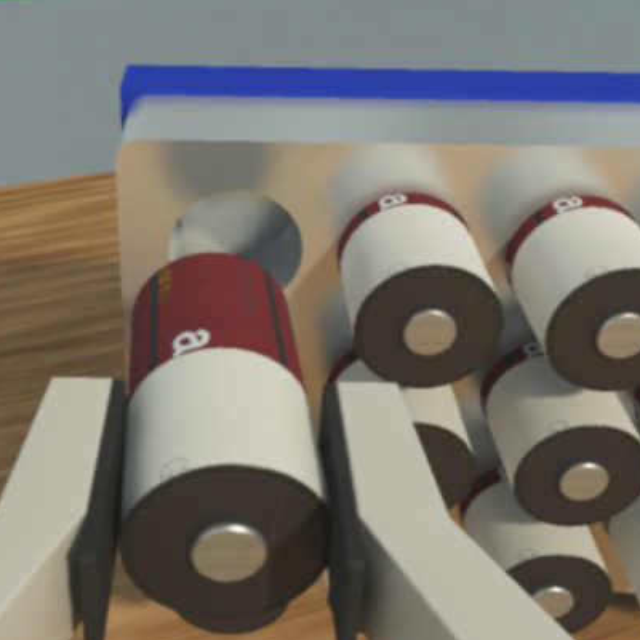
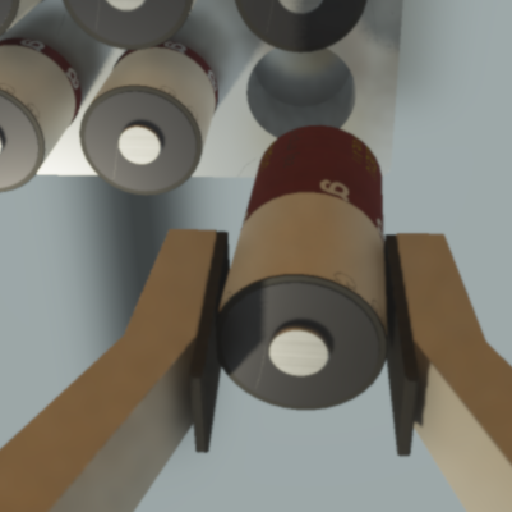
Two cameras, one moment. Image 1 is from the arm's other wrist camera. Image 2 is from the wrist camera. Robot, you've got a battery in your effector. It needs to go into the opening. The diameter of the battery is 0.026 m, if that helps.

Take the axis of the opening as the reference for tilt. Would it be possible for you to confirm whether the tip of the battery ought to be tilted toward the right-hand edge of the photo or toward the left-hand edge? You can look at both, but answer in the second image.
It ought to be tilted toward the left-hand edge.
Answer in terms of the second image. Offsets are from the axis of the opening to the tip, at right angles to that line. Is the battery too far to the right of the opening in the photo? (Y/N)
Y
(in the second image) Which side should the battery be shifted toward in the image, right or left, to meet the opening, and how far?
Left, 4.3 mm
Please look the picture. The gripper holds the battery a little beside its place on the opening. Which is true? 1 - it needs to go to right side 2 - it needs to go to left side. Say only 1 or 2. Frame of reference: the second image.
2
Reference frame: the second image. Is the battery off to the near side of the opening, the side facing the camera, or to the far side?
far
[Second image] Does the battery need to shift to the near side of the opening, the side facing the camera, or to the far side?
near
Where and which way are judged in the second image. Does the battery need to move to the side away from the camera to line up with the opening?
No
